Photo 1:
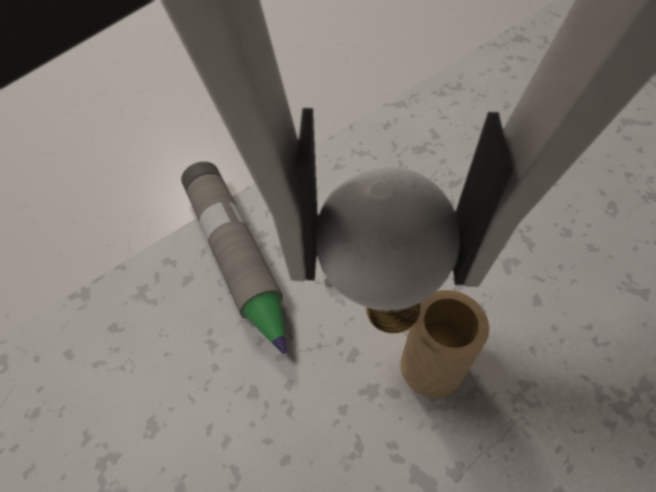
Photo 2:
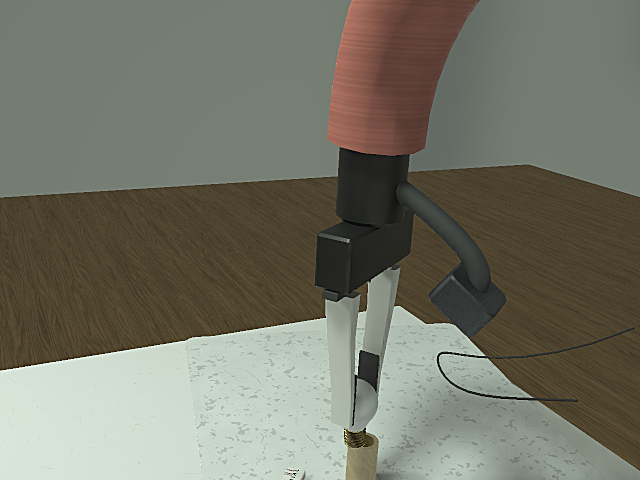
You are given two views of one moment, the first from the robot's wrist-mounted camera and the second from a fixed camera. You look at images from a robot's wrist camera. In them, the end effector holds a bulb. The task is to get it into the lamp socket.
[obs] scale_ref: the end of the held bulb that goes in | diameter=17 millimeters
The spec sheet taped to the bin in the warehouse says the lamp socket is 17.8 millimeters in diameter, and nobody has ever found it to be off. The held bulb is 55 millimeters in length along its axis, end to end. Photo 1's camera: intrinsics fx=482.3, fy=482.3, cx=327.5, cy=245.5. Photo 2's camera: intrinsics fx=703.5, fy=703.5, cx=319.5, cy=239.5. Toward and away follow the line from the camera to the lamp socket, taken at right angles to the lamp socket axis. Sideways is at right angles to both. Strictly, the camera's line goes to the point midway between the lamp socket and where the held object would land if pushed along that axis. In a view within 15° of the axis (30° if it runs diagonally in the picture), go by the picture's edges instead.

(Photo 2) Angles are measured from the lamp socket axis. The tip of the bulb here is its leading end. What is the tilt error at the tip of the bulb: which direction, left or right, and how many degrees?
Right, 4°
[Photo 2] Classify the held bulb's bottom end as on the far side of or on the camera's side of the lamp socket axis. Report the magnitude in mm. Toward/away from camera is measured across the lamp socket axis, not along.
19 mm to the camera's side
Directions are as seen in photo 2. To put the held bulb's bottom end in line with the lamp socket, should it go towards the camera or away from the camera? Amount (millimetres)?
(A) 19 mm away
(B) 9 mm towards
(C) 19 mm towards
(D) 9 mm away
A
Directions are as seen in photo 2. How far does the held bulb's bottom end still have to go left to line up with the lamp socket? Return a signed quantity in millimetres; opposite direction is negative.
-7
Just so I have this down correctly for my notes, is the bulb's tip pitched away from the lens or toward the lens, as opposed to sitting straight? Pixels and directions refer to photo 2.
Away
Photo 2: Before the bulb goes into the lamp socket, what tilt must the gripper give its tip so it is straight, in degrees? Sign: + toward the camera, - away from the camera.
+8°
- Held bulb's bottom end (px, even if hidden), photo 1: (393, 310)
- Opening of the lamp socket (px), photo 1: (451, 322)
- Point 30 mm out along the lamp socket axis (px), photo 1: (472, 274)
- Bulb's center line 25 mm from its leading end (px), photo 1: (388, 266)
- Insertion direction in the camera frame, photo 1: [0.01, 0.57, 0.82]
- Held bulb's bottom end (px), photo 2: (354, 441)
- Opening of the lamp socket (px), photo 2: (363, 440)
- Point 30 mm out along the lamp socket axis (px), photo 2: (366, 407)
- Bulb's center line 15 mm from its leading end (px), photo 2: (354, 426)
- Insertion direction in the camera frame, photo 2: [-0.05, 0.95, 0.31]
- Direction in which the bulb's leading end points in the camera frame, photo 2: [0.02, 0.91, 0.42]
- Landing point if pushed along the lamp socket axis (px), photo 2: (354, 453)
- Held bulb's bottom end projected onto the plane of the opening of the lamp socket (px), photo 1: (390, 325)
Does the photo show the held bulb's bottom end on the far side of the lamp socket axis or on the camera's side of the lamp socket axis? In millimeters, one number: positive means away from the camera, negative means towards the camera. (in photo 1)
-9
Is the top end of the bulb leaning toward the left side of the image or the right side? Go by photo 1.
Left side
